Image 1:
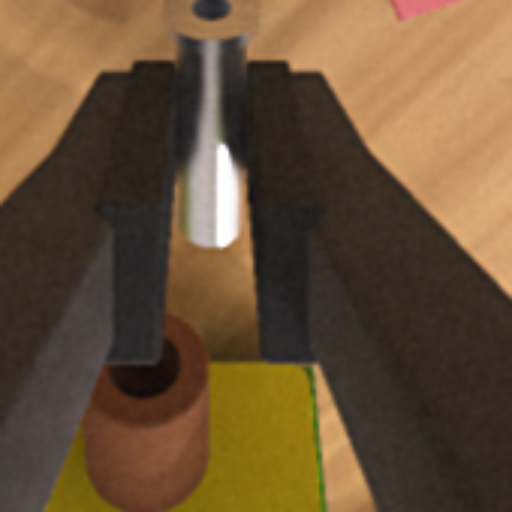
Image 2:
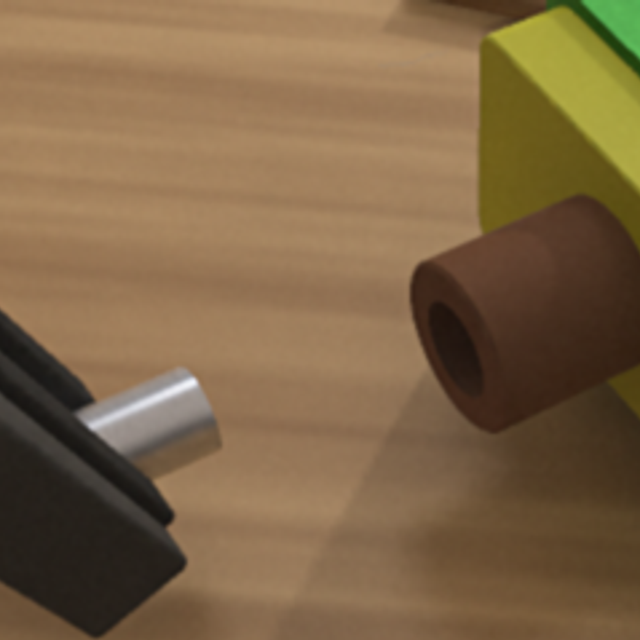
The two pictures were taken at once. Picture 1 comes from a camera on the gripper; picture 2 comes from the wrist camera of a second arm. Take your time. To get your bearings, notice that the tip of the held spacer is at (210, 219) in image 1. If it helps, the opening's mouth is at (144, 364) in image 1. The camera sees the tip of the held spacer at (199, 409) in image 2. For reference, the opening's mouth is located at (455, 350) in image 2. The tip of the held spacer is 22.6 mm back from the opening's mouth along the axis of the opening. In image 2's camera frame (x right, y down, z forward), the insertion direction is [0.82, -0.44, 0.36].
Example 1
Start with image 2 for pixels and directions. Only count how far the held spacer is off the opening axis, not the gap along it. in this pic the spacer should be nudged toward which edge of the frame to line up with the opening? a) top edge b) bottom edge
b

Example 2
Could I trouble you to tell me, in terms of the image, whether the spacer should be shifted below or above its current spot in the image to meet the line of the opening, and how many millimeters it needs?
Below, 4.8 mm
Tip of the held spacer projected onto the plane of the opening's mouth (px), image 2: (408, 316)
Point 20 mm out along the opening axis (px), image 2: (266, 436)
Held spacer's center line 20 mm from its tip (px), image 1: (210, 96)
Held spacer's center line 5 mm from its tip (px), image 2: (150, 430)

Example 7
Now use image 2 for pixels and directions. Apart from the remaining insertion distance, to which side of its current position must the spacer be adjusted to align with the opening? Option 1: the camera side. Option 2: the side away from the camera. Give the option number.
1
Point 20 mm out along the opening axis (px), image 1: (141, 254)

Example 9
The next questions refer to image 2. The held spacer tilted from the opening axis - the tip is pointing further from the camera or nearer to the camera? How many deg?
0°

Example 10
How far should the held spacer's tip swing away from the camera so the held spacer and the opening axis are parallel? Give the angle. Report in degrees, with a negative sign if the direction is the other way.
0
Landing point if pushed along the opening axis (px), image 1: (209, 343)
